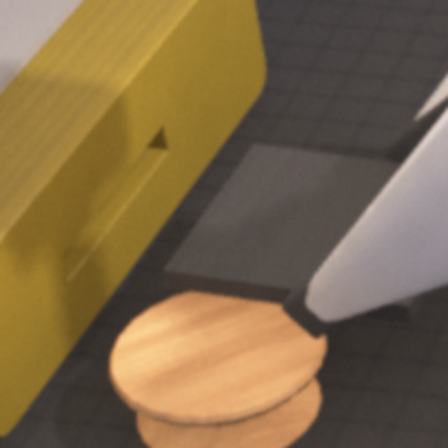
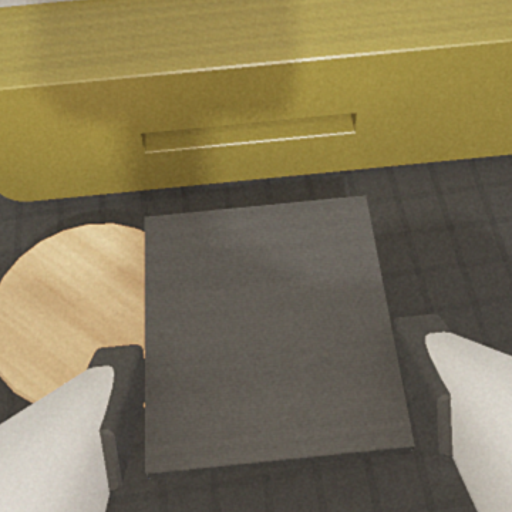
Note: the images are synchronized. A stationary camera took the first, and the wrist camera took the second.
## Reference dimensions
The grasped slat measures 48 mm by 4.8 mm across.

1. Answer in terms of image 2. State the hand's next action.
It's lined up and straight, so guide it straight in.
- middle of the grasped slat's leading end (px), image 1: [211, 213]
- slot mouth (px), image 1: [117, 200]
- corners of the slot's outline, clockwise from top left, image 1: [163, 125], [168, 150], [68, 280], [62, 255]
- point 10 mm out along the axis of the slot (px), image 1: [159, 206]
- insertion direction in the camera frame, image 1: [-0.97, -0.14, 0.19]
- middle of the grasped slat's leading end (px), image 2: [255, 211]
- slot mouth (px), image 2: [249, 133]
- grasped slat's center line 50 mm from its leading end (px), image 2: [277, 435]
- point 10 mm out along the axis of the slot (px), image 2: [252, 166]
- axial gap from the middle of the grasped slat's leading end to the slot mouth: 22.6 mm
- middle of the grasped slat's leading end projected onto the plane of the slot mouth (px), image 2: [247, 132]
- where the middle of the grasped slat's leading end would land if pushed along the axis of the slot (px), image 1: [116, 200]

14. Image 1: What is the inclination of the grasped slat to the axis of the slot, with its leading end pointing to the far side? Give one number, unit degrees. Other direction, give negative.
0
